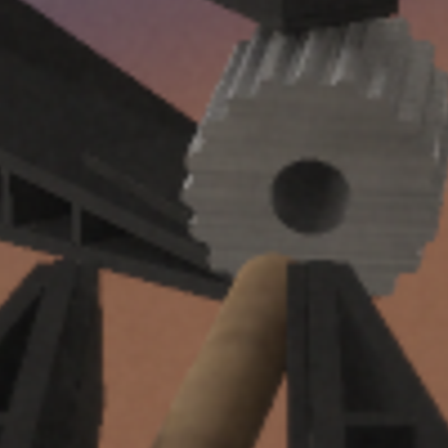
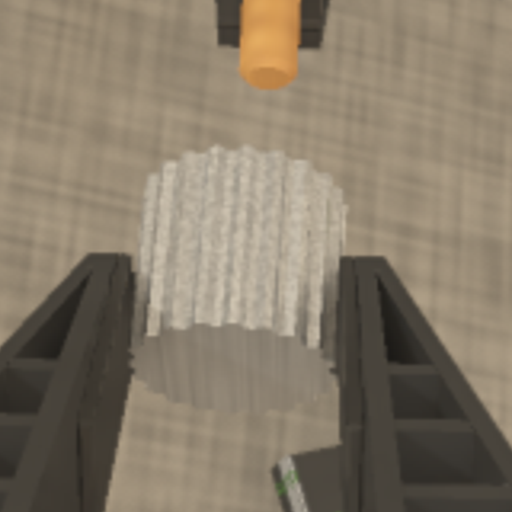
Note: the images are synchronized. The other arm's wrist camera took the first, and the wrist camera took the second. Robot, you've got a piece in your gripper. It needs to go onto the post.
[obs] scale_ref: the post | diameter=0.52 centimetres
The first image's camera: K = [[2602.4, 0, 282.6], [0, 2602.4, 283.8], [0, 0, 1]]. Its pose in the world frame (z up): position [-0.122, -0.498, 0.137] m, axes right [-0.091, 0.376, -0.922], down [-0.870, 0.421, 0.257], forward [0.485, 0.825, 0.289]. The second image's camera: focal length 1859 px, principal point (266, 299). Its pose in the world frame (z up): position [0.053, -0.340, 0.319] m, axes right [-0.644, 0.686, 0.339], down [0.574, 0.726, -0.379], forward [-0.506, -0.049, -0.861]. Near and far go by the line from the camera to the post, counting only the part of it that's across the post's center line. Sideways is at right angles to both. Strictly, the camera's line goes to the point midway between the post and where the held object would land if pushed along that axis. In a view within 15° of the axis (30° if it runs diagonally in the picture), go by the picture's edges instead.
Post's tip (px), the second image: (267, 78)
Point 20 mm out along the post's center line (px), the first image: (328, 178)
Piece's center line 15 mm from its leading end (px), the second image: (232, 356)
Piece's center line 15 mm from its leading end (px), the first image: (334, 118)
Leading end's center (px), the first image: (311, 197)
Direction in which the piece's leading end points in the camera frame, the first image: [-0.13, 0.41, -0.90]
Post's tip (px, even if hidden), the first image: (277, 288)
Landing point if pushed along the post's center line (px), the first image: (278, 266)
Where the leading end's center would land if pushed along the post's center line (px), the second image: (251, 78)
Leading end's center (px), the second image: (245, 200)

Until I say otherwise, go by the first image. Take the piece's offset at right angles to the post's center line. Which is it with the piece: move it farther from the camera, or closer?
Move it farther from the camera, 1.4 mm.

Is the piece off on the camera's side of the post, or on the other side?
the camera's side
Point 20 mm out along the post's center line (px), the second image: (258, 281)

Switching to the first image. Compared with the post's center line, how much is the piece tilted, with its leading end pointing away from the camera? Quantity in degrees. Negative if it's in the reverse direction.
0
